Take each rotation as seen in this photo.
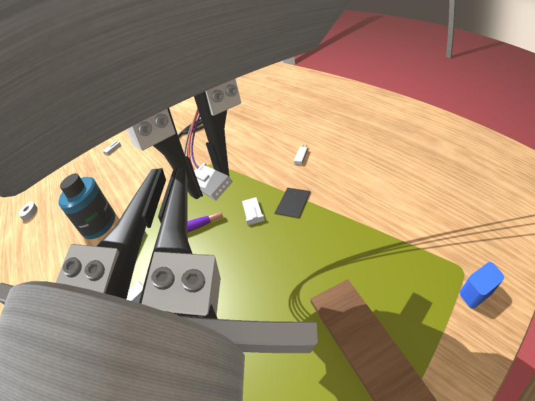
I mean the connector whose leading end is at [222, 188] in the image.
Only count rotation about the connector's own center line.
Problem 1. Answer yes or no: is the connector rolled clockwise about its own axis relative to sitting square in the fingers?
No
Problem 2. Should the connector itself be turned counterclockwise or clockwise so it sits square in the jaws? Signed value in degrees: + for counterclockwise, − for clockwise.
-20
